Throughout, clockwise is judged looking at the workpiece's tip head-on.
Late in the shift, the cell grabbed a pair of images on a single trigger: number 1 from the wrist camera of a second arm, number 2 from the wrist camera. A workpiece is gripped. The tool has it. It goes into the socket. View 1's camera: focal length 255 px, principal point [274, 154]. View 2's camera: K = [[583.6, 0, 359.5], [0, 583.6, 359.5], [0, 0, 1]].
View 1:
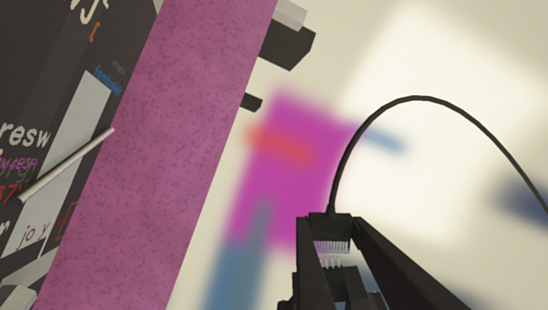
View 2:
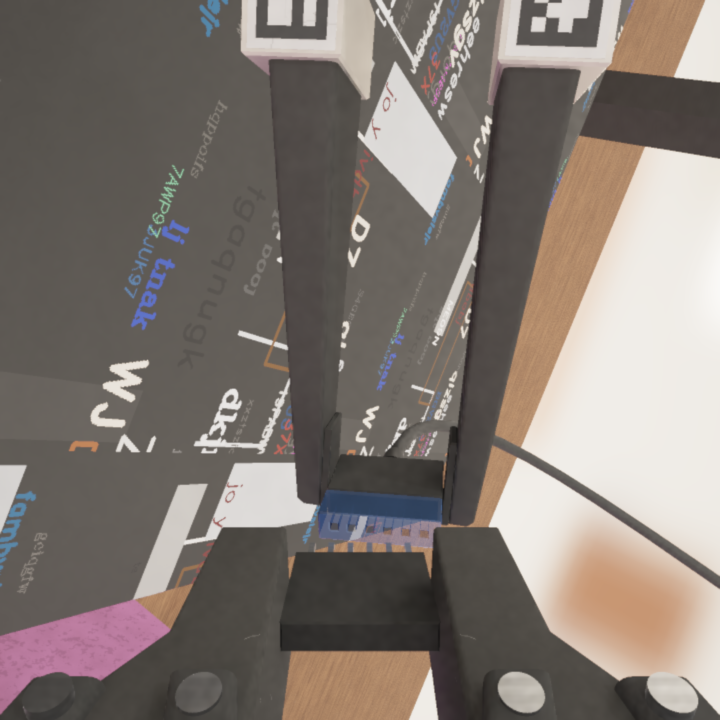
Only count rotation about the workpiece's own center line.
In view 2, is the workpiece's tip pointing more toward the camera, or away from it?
away

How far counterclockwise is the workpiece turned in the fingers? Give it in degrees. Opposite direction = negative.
0.0
